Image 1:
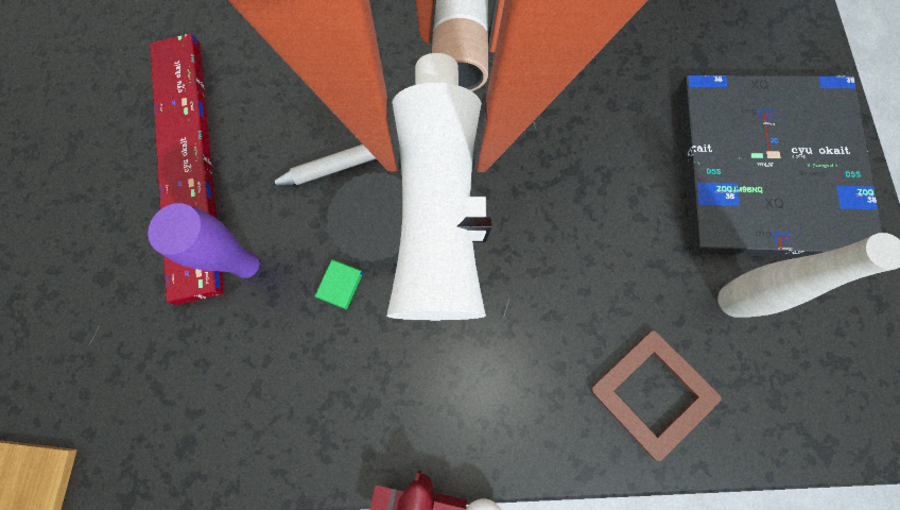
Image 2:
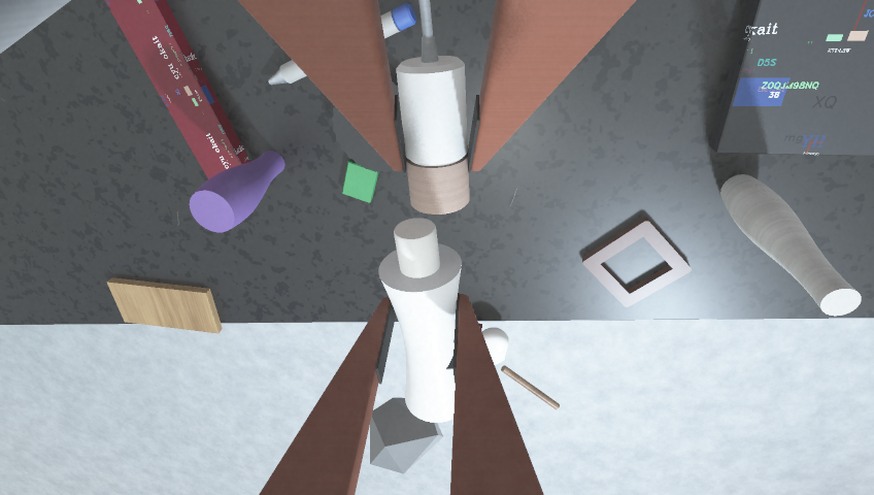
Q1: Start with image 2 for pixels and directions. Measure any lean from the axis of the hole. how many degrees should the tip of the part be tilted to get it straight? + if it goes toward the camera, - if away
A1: -2°

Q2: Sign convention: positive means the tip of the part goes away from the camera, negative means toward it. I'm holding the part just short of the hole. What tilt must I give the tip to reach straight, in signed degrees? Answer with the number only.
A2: 2

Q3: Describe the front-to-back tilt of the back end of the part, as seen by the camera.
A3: Leaning away from the camera

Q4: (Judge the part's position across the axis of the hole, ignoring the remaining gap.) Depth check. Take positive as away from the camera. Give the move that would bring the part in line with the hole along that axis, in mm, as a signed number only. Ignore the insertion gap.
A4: +9.6

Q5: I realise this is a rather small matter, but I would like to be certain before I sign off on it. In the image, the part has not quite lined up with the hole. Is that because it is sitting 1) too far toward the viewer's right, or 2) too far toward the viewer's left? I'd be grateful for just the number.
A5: 2

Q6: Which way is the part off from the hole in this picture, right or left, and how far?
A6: Left, 8.6 mm

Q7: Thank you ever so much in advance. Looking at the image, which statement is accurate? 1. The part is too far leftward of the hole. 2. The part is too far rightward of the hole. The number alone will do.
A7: 1

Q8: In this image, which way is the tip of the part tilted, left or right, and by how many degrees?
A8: Left, 2 degrees

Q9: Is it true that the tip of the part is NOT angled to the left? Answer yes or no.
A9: no

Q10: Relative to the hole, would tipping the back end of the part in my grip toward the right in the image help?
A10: No
